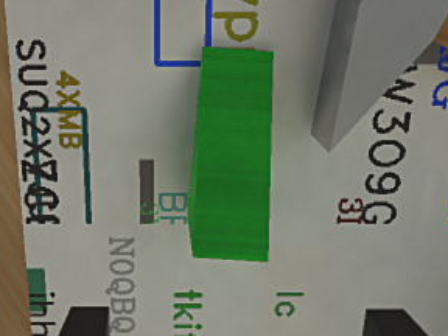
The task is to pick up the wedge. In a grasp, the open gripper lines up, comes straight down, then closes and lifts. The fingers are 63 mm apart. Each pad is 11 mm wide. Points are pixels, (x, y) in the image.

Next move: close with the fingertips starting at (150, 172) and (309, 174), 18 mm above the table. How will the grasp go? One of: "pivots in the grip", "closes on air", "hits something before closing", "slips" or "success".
success
